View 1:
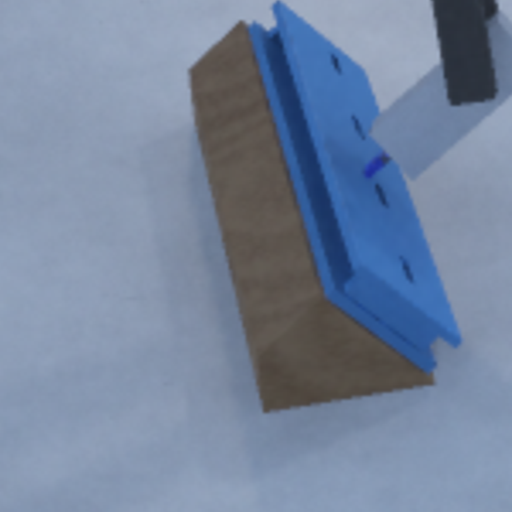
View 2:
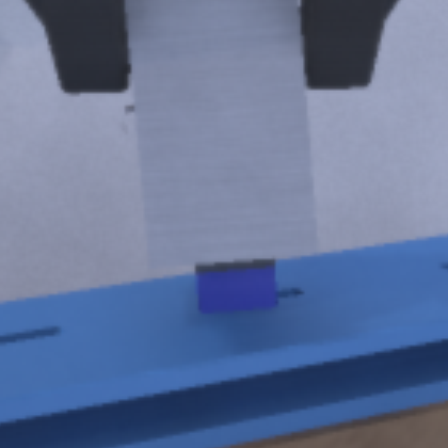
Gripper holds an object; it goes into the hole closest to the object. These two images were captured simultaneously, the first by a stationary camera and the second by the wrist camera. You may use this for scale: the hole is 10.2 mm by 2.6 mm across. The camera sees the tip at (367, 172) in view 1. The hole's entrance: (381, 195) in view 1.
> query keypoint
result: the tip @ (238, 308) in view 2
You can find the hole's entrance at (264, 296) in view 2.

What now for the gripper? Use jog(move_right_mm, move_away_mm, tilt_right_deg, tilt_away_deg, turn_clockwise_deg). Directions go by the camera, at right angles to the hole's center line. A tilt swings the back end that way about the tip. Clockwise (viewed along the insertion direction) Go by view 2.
jog(3.2, 5.5, 4, -3, -23)
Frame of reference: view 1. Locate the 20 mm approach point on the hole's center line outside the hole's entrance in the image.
(446, 132)
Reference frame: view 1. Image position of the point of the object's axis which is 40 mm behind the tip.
(505, 52)
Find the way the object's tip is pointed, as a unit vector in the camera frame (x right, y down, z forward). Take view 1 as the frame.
[-0.76, 0.65, 0.03]
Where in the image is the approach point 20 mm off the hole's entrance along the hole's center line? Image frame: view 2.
(262, 141)
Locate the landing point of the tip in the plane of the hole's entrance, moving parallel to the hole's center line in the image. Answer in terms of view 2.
(238, 312)
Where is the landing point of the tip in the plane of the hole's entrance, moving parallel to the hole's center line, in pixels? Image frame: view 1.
(365, 173)
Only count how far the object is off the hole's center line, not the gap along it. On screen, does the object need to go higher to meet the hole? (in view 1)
No
